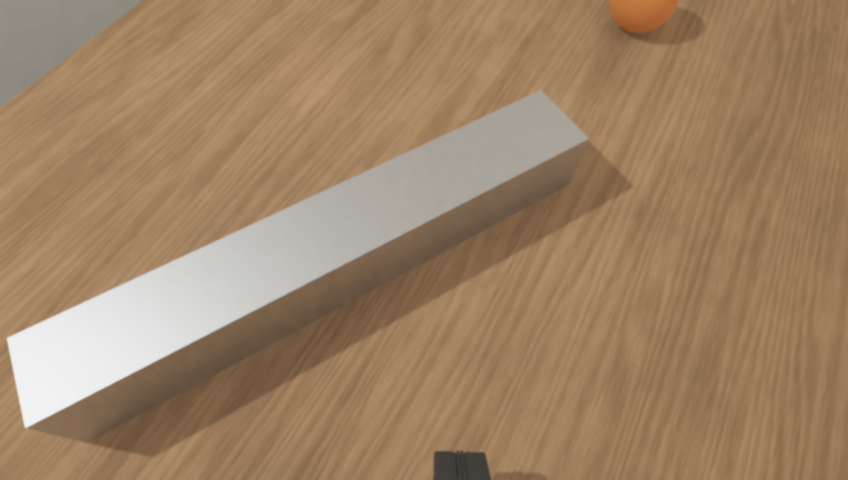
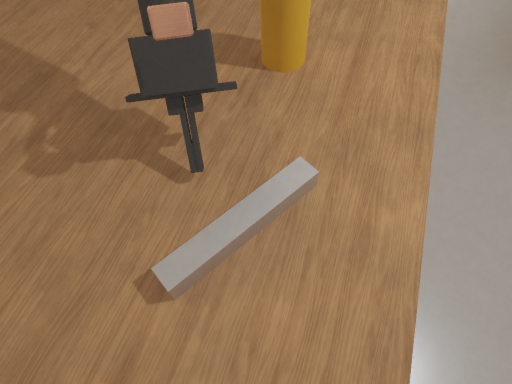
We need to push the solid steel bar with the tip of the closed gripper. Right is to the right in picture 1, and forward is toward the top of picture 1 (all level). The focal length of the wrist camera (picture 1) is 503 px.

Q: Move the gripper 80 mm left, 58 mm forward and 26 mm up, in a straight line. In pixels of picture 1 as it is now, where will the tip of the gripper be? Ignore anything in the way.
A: (181, 248)

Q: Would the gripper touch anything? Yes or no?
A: No

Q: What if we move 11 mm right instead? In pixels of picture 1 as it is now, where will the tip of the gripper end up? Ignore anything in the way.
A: (498, 476)
